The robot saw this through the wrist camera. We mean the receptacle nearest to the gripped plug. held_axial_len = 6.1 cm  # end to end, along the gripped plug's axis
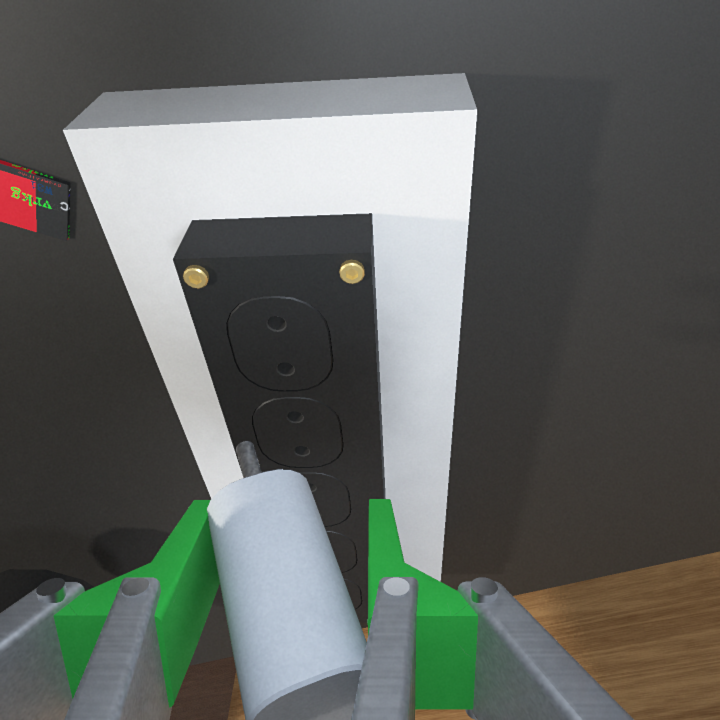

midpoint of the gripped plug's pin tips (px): [250, 470]
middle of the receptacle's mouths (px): [281, 347]
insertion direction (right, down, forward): [0.03, -0.67, 0.74]
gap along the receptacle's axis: 44.7 mm
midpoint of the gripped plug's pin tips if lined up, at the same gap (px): [258, 463]
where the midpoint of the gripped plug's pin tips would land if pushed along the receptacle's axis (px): [274, 354]
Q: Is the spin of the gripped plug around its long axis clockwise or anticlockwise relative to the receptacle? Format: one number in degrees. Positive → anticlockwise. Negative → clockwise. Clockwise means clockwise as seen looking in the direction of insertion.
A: -2.2
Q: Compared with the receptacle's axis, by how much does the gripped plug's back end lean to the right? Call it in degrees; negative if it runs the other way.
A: 20.3
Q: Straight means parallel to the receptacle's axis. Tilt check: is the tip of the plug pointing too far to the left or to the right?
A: left
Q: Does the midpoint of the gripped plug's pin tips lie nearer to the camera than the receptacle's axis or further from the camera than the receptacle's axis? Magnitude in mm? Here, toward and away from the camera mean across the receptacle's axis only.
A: further, 3.6 mm
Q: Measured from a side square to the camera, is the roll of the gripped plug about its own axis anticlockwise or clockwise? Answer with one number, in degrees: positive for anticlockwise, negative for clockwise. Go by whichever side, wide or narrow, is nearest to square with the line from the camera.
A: -1.6
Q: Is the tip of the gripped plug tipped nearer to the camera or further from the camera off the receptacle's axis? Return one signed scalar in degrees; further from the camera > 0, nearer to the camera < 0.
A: 8.7
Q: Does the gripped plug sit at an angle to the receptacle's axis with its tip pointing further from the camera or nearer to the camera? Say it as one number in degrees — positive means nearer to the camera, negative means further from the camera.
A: -8.7
